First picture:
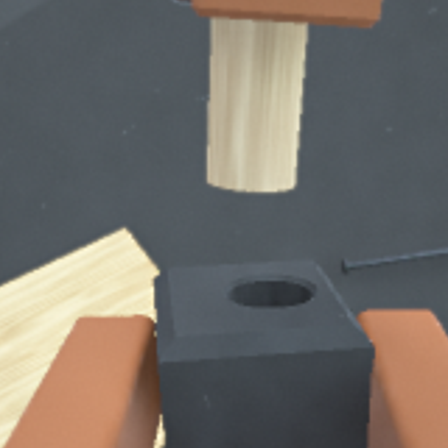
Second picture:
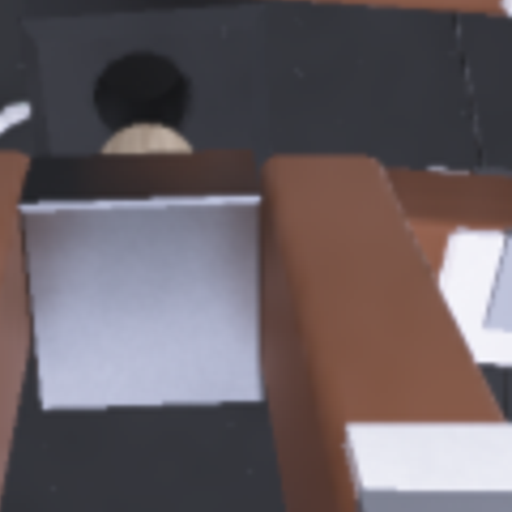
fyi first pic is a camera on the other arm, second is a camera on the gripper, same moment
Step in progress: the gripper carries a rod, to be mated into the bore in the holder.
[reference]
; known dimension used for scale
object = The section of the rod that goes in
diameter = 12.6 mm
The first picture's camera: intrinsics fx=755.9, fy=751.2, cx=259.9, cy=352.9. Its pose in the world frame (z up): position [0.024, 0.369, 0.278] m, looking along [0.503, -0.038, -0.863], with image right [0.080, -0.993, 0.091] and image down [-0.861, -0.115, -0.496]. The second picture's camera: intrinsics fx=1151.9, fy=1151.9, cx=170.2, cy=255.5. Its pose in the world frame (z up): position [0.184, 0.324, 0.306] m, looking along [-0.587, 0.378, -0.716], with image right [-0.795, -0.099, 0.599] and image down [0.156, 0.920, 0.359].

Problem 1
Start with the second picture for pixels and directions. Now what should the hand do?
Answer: Tilt the rod's rear end 4° away from the camera, pivoting on its tip. Shift the rod 2.7 mm towards the camera. Then push it straight in.
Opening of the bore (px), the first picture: [269, 290]
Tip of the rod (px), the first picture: [250, 182]
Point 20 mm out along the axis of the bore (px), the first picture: [269, 158]
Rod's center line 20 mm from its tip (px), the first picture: [259, 31]
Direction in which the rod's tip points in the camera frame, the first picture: [-0.06, 0.91, 0.41]
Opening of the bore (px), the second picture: [141, 100]
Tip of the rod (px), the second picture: [146, 172]
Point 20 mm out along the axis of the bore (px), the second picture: [143, 163]
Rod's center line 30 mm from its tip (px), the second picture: [145, 280]
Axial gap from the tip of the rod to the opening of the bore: 16.8 mm
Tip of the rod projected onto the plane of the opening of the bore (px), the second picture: [145, 118]
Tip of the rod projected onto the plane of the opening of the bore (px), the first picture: [252, 291]
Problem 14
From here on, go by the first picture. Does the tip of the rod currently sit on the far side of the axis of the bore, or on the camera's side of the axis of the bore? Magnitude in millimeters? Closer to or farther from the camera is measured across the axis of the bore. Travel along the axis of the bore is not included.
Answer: Camera's side, 0.7 mm
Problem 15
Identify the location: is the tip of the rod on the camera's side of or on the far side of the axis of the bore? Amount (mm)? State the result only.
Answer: Camera's side, 0.7 mm
